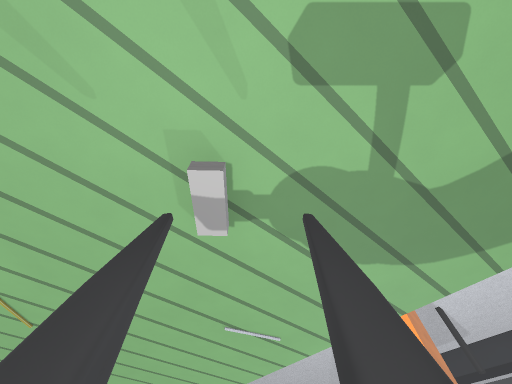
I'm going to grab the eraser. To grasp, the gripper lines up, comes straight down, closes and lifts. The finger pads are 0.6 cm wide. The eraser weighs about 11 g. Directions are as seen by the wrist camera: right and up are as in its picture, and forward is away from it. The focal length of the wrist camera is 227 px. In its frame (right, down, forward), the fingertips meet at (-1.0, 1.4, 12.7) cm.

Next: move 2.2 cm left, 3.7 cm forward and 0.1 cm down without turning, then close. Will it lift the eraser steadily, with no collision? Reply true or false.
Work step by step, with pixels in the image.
Open fingertips: (160, 212) and (261, 212)
Their height above the table: 0.3 cm
Way in: clear.
The fingers overlap it by 0.9 cm from their tips.
Width at the pads: 2.1 cm
Once gripped, the pads press on it head-on.
Weight: about 11 g
Center of mass: (210, 201), 1.3 cm horizontally from the middle of where it's gripped
The pads can hold that.
Answer: true

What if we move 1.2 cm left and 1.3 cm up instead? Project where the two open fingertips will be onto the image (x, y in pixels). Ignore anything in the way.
(150, 192) and (280, 193)

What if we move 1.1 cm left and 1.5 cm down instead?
(154, 242) and (284, 243)

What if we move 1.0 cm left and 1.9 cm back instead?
(136, 220) and (289, 221)
